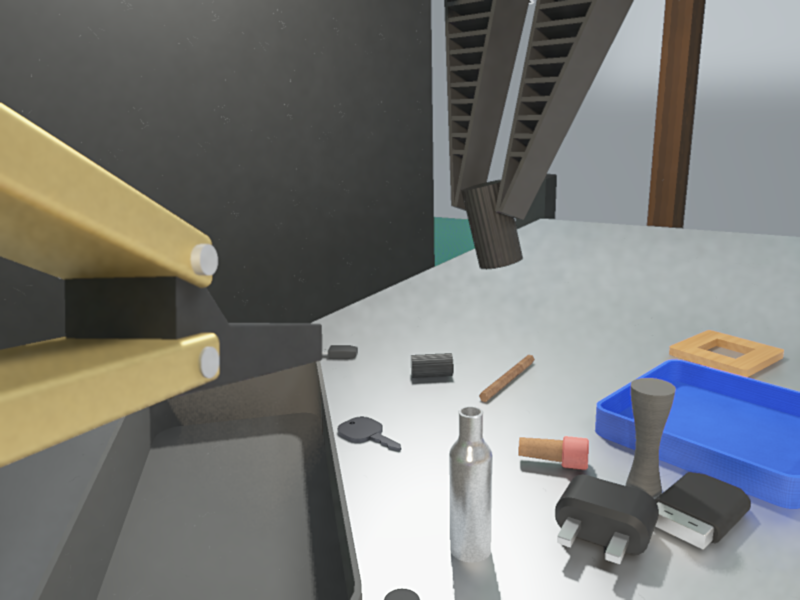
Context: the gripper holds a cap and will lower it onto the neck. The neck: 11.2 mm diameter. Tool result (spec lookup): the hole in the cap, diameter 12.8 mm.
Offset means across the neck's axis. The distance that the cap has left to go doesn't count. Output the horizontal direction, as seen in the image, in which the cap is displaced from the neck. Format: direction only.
right

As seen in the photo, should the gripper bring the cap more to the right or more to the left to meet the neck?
It should bring it more to the left.

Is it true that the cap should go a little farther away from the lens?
Yes

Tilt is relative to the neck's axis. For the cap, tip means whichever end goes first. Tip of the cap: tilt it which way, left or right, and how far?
13° to the left

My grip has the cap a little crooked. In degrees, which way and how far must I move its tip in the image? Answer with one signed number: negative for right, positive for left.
13°
